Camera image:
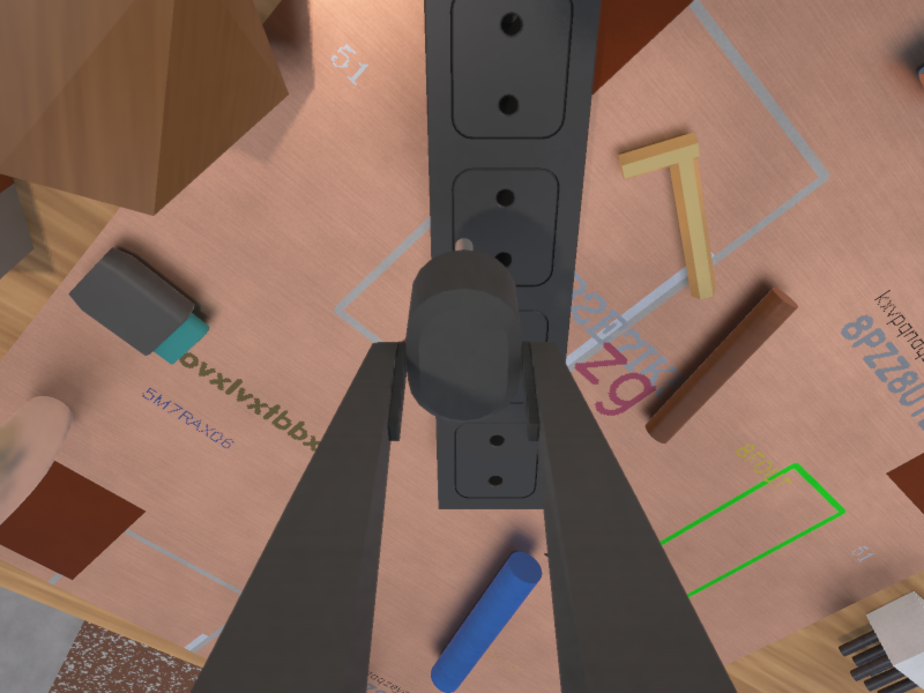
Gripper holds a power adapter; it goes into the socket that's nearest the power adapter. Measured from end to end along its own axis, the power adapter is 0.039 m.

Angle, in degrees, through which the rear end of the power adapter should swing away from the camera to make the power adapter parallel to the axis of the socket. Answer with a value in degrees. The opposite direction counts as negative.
+1

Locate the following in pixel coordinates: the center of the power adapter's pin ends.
(464, 279)

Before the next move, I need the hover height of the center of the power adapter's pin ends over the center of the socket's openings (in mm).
22.2

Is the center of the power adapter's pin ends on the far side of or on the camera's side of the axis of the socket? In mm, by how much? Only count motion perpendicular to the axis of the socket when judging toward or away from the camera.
2.4 mm to the far side

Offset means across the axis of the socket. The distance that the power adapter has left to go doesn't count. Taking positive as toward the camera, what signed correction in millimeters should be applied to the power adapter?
+2.4 mm

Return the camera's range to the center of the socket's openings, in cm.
20.2 cm

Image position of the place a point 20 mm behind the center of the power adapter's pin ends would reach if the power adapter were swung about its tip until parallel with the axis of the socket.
(464, 320)

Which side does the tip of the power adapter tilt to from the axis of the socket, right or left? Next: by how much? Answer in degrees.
0°

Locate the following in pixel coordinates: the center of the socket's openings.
(504, 230)

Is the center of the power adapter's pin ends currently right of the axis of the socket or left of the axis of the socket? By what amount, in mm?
11.4 mm left

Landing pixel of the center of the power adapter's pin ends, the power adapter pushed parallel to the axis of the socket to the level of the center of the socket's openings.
(464, 240)
